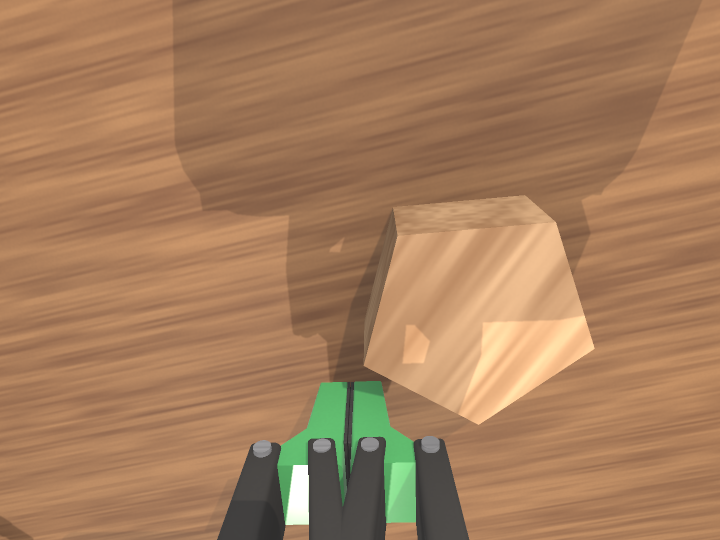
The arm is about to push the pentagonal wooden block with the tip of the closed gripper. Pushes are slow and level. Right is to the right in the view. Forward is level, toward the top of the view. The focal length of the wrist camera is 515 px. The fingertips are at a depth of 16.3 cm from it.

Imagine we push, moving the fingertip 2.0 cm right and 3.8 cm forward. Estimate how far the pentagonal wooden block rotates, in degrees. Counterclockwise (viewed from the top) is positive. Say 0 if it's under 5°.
-16
